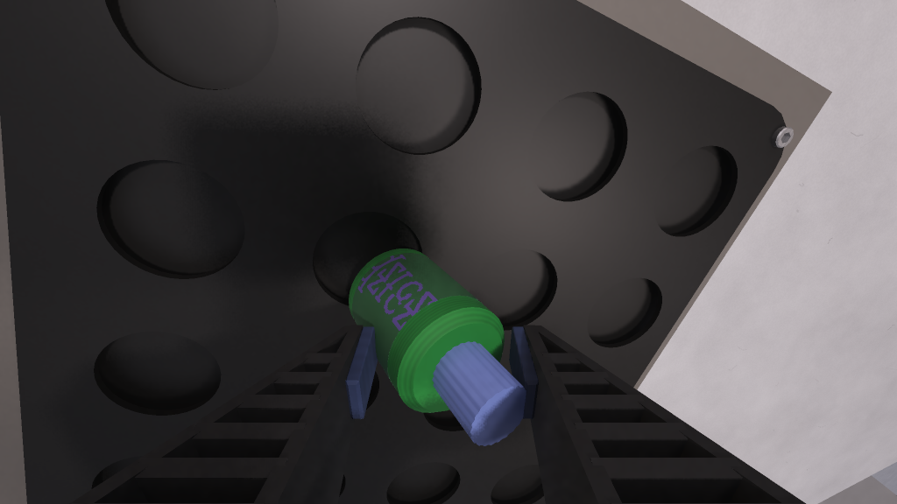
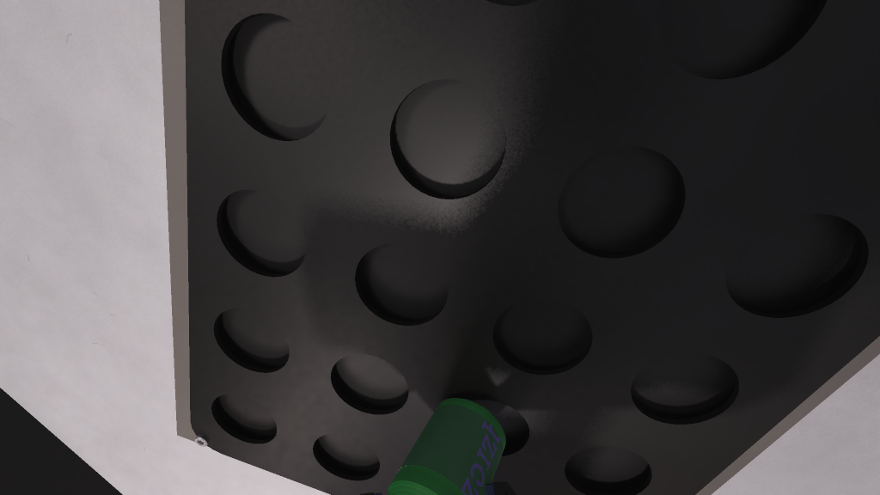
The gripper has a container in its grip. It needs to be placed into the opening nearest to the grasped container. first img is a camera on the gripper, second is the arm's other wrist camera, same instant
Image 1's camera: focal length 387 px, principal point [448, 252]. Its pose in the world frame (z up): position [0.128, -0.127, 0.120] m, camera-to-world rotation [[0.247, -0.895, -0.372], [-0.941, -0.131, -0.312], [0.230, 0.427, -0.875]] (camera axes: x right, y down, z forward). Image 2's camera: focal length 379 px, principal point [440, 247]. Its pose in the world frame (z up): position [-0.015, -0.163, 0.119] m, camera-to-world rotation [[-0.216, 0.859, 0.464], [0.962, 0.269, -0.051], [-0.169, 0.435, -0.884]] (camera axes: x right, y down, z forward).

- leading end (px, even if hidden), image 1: [392, 288]
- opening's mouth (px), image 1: [369, 262]
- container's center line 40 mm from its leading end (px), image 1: [488, 402]
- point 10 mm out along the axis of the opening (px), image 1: [372, 283]
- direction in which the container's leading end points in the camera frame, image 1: [-0.50, -0.38, 0.78]
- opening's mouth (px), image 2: [487, 429]
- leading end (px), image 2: [472, 422]
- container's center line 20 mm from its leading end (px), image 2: [443, 481]
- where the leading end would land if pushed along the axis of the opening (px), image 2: [472, 414]
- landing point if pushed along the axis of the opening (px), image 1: [391, 282]

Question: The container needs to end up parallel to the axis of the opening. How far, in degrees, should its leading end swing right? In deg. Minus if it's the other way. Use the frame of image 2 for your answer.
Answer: -17

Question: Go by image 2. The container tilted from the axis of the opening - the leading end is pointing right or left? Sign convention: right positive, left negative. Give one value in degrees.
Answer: 17

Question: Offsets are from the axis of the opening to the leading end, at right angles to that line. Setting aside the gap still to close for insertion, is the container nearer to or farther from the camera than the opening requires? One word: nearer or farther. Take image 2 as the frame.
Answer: nearer

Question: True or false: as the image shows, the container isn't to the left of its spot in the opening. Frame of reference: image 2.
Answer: False

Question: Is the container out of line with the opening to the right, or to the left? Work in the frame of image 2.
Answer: left

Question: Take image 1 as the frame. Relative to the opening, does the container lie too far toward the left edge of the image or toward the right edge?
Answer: It lies too far toward the right edge.

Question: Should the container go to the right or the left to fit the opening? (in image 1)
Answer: It should go to the left.
